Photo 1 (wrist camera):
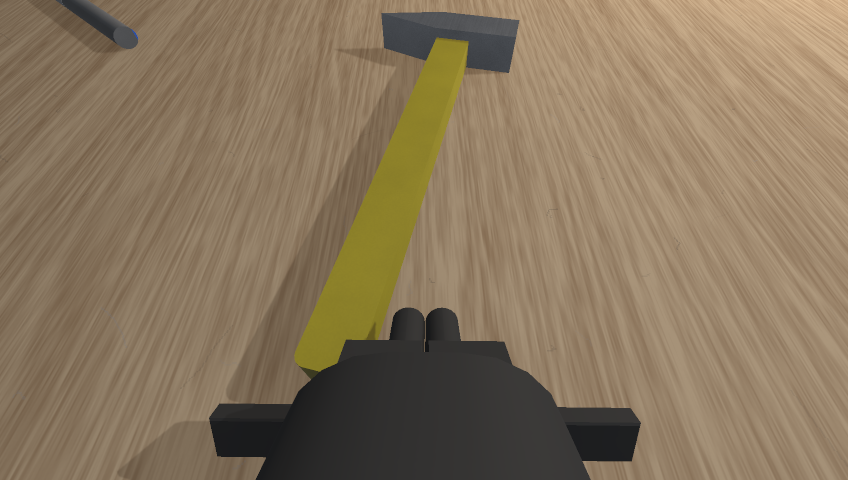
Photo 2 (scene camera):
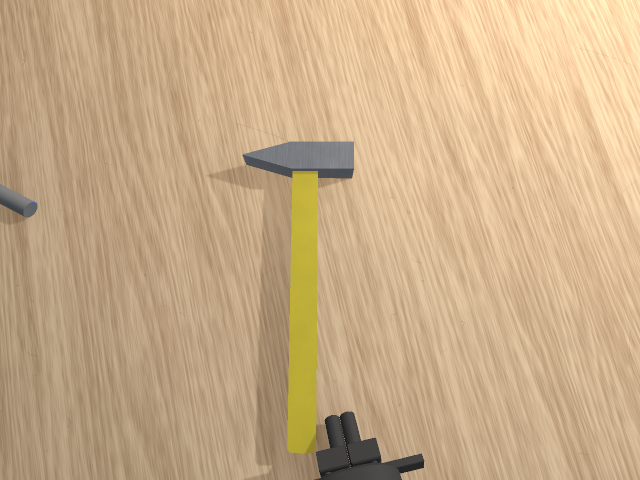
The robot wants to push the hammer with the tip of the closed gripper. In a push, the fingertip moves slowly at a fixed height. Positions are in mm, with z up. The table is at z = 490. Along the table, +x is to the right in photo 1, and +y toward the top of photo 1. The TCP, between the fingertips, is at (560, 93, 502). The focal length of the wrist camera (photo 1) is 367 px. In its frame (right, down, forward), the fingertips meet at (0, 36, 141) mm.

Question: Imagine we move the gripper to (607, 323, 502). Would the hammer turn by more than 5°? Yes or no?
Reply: Yes
